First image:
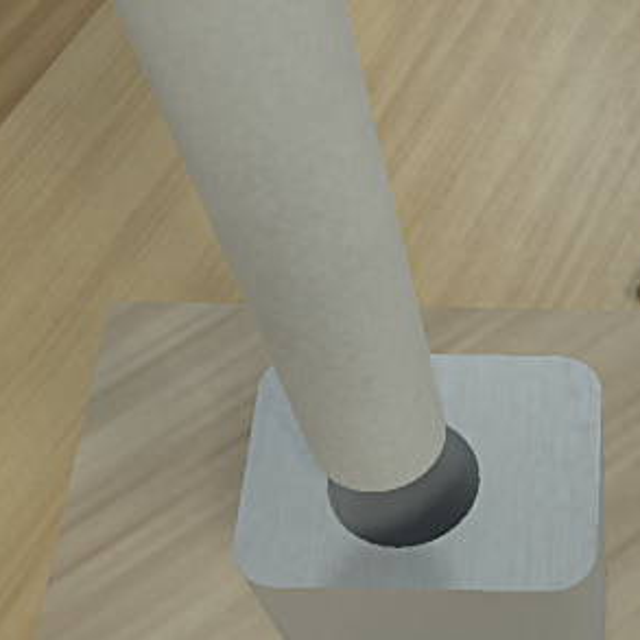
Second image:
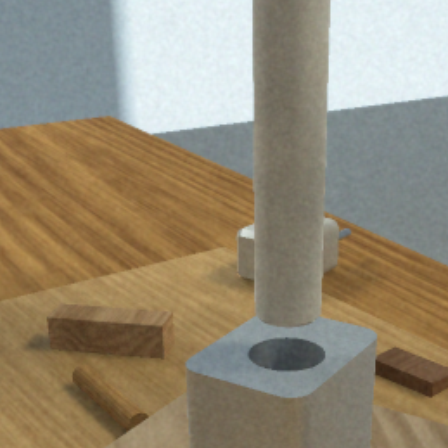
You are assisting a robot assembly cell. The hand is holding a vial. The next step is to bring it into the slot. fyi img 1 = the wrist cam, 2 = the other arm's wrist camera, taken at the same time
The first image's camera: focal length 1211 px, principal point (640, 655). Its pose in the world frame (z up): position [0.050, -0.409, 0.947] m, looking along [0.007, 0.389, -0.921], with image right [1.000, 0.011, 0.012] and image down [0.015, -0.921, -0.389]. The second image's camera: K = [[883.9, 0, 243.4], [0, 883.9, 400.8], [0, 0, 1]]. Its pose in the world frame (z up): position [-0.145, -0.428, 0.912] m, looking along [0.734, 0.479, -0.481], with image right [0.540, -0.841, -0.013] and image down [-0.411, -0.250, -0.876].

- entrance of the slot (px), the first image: (403, 480)
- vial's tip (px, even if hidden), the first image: (379, 437)
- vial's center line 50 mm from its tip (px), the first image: (256, 71)
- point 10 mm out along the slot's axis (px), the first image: (389, 434)
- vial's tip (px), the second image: (287, 315)
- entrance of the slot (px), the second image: (286, 353)
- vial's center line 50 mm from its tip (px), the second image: (290, 92)
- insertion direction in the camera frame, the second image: [0.01, 0.88, 0.48]
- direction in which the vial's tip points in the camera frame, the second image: [0.01, 0.88, 0.48]
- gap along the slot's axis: 11 mm
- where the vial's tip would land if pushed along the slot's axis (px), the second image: (287, 356)
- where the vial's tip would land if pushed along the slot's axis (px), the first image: (395, 485)
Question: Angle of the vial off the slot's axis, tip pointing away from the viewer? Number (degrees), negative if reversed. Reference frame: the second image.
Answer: 0
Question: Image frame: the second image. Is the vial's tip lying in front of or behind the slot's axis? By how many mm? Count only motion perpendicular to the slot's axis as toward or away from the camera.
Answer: in front, 1 mm
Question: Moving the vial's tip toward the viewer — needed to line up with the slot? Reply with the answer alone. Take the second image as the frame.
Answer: no
